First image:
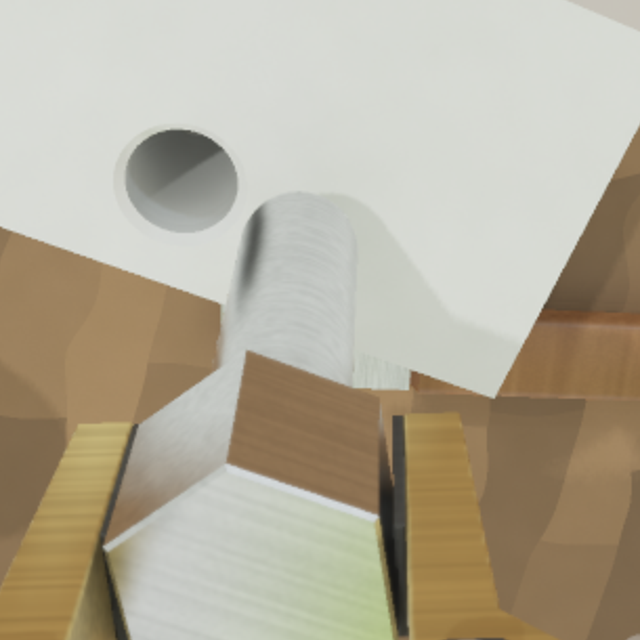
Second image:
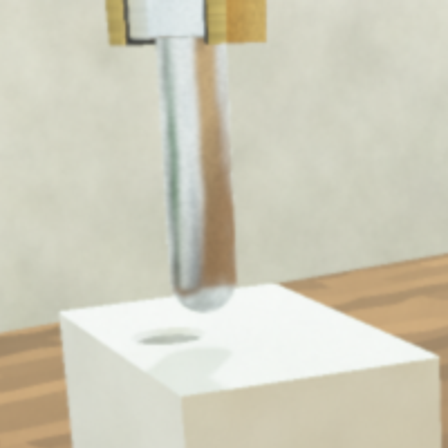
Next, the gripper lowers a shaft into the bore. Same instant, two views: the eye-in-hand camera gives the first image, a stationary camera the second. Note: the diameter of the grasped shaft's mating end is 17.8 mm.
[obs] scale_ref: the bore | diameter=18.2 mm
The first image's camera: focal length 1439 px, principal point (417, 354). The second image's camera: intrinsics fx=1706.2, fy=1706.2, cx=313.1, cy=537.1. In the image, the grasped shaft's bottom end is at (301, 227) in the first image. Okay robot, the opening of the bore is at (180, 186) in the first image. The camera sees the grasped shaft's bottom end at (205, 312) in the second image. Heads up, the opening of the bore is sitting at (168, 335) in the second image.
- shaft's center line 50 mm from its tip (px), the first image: (281, 382)
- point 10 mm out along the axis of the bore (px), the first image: (173, 212)
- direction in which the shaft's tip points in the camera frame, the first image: [-0.02, -0.47, 0.88]
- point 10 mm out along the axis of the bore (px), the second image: (165, 300)
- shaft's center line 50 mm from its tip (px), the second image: (194, 118)
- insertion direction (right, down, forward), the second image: [0.05, 0.94, 0.34]
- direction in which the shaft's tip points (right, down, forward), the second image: [0.03, 0.95, 0.30]
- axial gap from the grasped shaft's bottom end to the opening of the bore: 9.4 mm
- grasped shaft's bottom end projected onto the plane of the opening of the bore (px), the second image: (207, 347)
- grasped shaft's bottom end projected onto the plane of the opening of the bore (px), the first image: (303, 202)
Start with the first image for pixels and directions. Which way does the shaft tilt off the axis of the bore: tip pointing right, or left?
right
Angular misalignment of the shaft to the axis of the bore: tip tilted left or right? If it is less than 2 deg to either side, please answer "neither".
neither
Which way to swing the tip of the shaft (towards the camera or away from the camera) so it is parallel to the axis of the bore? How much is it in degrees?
towards, 2 deg
